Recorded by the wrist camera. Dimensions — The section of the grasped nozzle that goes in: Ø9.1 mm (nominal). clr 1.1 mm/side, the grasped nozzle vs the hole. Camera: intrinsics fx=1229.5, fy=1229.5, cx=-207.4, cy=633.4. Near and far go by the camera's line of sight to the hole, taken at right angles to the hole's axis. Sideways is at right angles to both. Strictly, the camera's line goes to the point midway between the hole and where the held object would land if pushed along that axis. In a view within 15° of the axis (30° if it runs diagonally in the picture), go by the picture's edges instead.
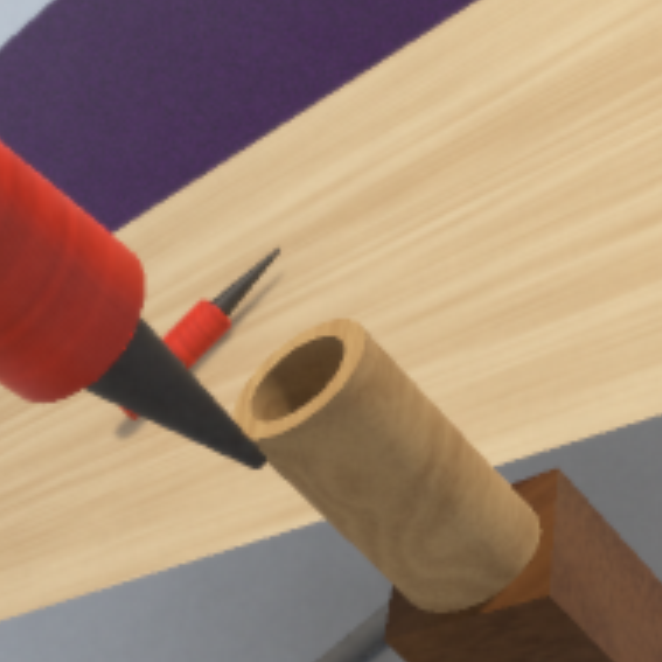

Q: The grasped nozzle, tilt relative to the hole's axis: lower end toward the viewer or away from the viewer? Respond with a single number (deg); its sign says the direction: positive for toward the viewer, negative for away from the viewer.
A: -19.4
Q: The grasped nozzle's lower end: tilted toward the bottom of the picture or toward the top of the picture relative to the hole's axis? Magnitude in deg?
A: 4.1° up
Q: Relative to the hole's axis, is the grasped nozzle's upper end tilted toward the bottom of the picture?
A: Yes
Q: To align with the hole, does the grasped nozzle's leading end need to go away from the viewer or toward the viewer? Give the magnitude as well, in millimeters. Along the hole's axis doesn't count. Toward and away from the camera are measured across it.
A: 8.4 mm away
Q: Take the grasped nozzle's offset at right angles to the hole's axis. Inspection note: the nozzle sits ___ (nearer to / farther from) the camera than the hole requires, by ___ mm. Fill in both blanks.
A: Nearer to, 8.4 mm
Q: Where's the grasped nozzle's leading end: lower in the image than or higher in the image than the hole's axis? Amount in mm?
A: 8.2 mm lower
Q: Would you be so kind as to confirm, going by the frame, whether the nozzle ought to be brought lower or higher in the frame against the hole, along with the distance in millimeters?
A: Higher, 8.2 mm
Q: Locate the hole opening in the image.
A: [296, 378]
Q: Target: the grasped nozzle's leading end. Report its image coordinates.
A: [258, 461]
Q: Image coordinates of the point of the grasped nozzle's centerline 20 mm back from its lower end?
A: [142, 375]
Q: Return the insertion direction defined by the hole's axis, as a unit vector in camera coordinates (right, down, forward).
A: [0.76, 0.56, 0.33]
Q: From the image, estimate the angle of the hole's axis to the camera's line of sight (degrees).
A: 61.4
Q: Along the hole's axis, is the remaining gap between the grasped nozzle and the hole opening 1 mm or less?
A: Yes
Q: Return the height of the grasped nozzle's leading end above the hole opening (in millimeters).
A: 0.5
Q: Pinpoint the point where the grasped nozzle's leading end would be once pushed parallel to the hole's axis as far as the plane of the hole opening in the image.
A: [261, 464]
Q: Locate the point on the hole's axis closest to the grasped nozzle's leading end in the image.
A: [293, 376]
